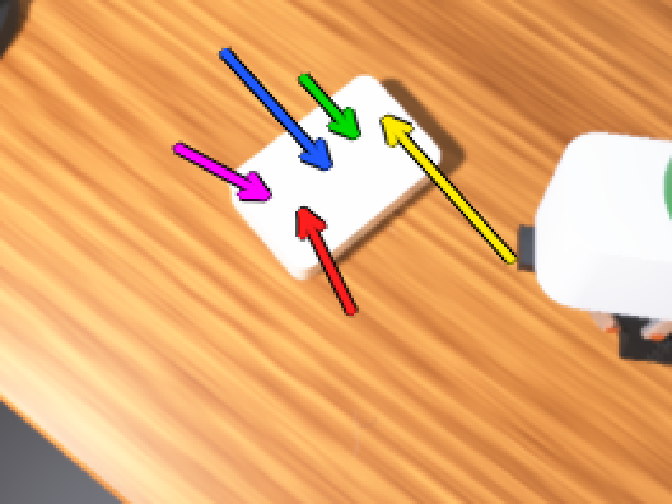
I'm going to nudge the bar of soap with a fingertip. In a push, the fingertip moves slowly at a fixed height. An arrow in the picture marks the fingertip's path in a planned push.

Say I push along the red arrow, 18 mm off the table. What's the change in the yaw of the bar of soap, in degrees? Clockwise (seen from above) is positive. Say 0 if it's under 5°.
33
